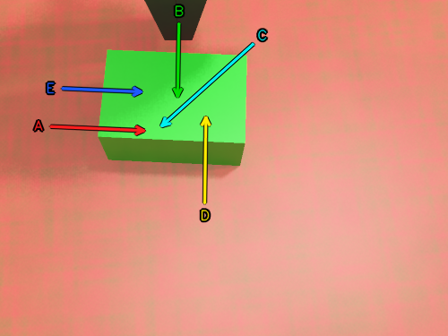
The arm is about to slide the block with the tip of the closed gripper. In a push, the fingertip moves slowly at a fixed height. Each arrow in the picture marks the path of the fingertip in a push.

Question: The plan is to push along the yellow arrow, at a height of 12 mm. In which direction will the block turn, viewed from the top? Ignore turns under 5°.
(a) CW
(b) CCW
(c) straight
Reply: b
